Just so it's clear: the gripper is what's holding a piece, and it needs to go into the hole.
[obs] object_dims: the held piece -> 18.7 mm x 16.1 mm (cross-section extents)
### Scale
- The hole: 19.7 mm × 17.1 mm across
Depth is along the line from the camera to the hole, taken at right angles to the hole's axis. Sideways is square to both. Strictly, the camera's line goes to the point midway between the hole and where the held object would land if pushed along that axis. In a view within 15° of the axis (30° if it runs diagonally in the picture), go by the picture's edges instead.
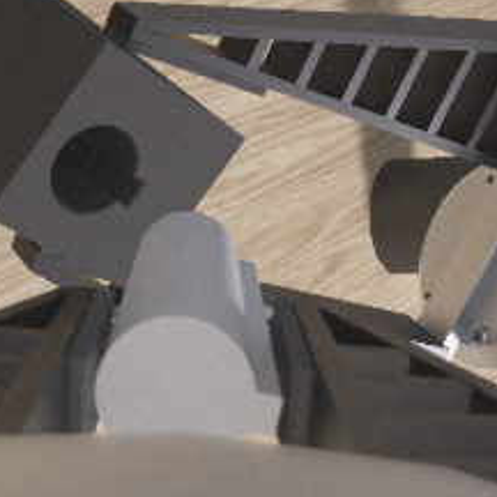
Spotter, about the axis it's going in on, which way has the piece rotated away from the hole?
Counterclockwise
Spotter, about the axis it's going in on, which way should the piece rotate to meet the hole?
Clockwise
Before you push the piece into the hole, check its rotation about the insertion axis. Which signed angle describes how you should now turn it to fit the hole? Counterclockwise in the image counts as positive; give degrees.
-24°
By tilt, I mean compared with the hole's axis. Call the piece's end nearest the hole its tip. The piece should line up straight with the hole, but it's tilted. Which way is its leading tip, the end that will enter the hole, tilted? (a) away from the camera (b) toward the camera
a
